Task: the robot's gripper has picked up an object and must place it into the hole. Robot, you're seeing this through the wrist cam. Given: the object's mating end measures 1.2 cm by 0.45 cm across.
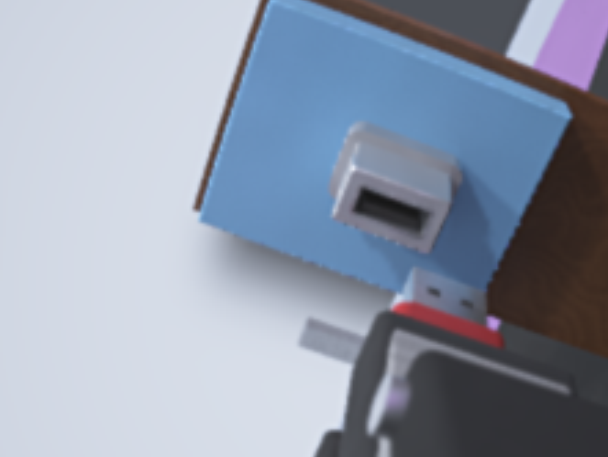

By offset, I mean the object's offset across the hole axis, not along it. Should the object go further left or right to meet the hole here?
left
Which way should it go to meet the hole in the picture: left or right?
Left
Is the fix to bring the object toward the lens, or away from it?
Toward the lens, 6.6 mm.
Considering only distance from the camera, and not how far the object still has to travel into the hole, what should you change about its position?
Move it closer to the camera
